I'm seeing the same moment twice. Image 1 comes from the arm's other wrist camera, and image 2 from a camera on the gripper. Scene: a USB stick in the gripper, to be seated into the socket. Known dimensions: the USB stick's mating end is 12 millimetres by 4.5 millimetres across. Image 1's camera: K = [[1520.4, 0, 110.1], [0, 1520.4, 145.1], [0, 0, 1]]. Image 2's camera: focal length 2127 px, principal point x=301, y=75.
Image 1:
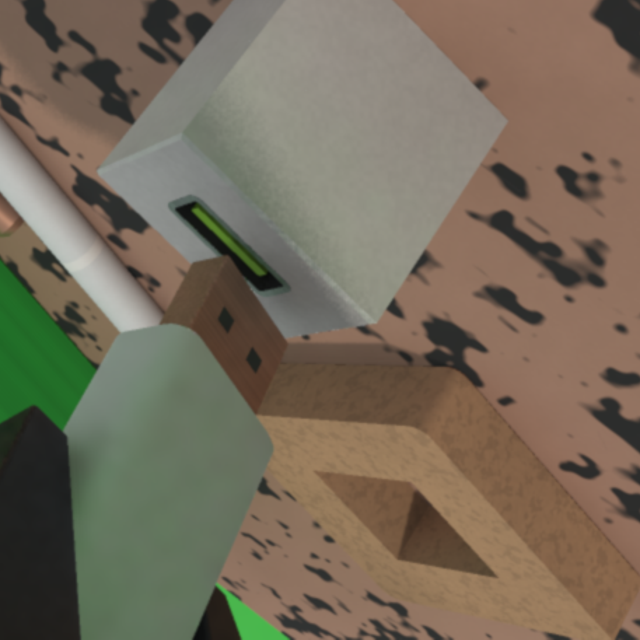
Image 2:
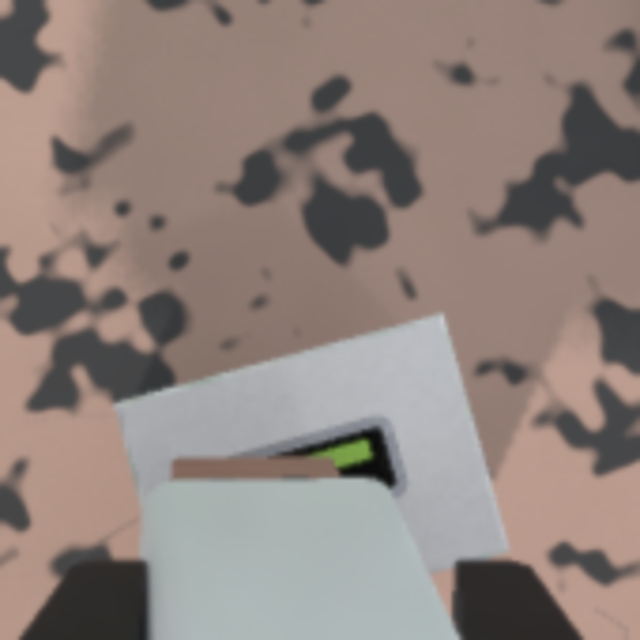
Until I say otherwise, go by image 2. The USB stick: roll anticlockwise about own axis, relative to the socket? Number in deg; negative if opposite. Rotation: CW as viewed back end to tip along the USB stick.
-15

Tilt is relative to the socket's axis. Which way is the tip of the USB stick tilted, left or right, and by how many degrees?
Left, 4 degrees

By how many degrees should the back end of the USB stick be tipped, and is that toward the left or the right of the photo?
4°, toward the left.

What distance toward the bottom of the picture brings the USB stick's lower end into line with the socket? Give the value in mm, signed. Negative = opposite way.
-0.6

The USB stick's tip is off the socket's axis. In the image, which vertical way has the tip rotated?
Up

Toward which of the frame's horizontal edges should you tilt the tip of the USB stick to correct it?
Toward the bottom edge

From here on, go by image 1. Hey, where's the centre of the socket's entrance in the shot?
x=228, y=246

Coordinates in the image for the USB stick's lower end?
x=241, y=302

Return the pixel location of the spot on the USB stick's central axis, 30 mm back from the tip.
x=119, y=546

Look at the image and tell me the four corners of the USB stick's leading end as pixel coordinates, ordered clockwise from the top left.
x=191, y=260, x=228, y=253, x=290, y=343, x=253, y=349

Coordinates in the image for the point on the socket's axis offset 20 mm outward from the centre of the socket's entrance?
x=112, y=406

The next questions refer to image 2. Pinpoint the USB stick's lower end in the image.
x=251, y=486

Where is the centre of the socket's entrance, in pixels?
x=311, y=477

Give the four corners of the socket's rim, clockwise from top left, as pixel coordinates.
x=225, y=468, x=381, y=424, x=398, y=486, x=241, y=530

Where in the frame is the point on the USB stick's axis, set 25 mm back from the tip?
x=287, y=615

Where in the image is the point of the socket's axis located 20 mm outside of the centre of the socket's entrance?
x=324, y=479

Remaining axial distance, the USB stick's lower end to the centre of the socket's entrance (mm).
3.1 mm

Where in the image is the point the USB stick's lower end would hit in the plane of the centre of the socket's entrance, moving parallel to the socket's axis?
x=251, y=485

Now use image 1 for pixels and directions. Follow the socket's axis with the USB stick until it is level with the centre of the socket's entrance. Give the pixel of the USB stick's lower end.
x=257, y=278

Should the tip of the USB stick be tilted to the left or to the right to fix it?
The tip should be tilted to the right.

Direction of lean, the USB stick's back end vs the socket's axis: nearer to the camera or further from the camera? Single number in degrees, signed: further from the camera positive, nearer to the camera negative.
-17
